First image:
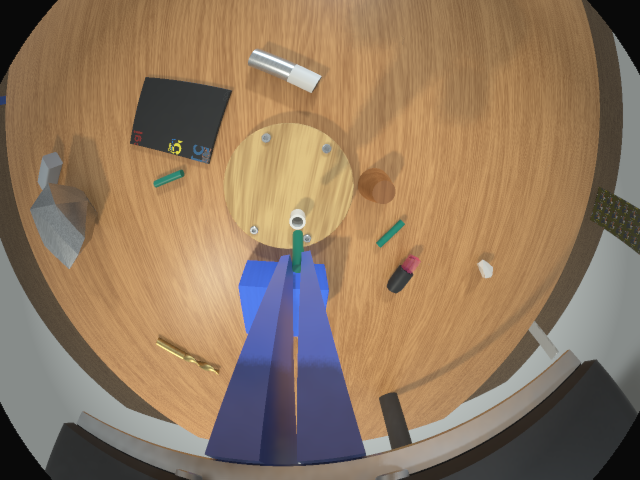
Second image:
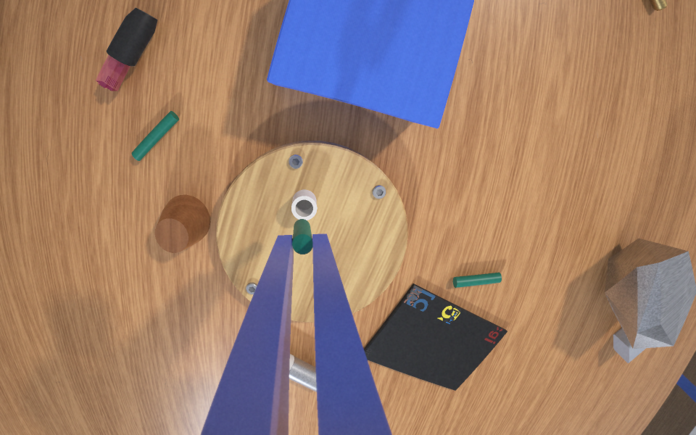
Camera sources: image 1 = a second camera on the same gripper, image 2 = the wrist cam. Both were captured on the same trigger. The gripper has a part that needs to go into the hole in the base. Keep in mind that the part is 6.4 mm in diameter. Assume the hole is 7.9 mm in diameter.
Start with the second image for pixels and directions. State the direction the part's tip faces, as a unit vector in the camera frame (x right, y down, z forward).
[-0.12, -0.15, 0.98]
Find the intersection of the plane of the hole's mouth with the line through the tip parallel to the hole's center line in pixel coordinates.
[302, 210]
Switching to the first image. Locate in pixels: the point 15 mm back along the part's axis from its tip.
[298, 249]
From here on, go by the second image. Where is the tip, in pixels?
[302, 227]
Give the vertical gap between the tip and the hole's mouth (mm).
21.2
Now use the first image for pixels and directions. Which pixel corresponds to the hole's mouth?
[297, 222]
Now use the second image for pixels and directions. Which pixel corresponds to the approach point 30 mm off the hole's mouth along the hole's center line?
[303, 233]
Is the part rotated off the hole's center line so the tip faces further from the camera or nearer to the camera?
further
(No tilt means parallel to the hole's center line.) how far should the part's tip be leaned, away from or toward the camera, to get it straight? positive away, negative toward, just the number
-10°
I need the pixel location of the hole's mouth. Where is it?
[304, 208]
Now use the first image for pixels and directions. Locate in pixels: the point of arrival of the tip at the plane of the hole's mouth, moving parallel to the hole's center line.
[298, 220]
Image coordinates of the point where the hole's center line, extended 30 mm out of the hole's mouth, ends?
[296, 242]
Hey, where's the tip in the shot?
[297, 234]
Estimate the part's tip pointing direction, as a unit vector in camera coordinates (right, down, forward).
[-0.09, -0.62, 0.78]
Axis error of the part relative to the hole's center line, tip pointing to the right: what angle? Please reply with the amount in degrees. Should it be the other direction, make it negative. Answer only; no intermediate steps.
-1
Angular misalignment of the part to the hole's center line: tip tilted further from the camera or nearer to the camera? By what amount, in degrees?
10° nearer
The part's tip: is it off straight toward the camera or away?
Toward, by 10°.
